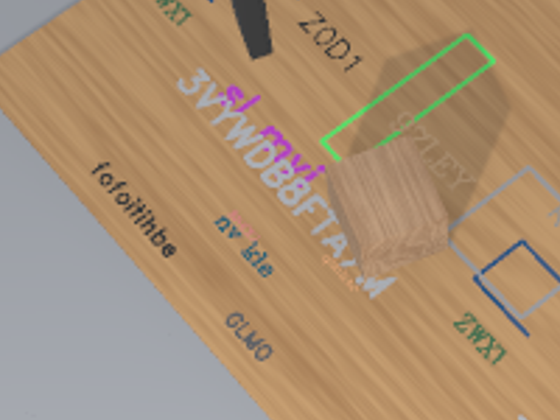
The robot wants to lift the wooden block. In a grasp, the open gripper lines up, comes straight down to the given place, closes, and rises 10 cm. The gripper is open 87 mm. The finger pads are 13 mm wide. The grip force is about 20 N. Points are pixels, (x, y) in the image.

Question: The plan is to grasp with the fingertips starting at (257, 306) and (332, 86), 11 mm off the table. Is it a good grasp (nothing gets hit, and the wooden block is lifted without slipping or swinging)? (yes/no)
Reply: no
